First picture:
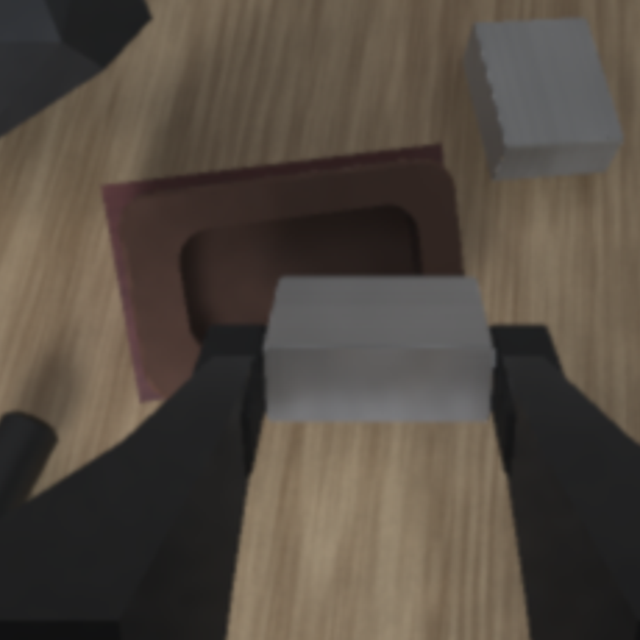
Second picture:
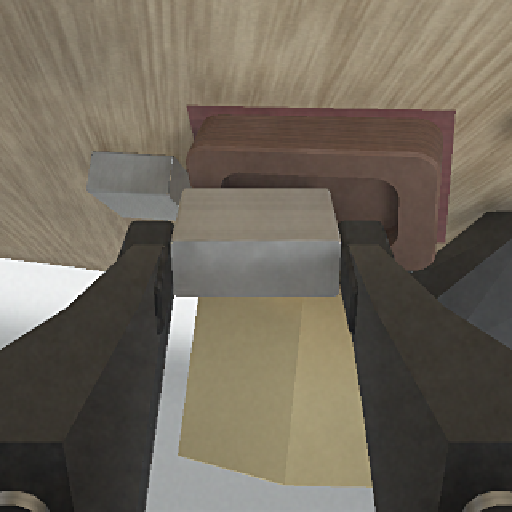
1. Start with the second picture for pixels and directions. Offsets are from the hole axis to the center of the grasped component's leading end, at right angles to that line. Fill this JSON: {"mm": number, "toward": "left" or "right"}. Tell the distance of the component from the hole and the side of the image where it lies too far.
{"mm": 9.5, "toward": "left"}

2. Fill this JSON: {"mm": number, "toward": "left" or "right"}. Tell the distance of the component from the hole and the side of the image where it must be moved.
{"mm": 9.5, "toward": "right"}

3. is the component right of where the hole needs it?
no

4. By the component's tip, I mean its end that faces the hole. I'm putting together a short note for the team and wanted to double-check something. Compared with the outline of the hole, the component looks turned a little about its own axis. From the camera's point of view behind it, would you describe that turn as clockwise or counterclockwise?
Clockwise

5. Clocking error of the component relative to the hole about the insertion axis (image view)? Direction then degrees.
CW 5 deg

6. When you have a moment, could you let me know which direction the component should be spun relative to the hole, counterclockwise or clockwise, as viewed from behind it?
Counterclockwise

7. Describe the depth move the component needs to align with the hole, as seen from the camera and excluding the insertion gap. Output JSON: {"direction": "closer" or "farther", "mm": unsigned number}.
{"direction": "farther", "mm": 2.2}

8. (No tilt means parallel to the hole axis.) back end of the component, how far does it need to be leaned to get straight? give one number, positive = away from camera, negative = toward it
+19°

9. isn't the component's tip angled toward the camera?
no

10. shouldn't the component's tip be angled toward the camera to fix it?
yes

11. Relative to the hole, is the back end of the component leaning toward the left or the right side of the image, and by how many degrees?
Toward the right side, 9 degrees

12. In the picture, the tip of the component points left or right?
left

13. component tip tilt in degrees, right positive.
-9
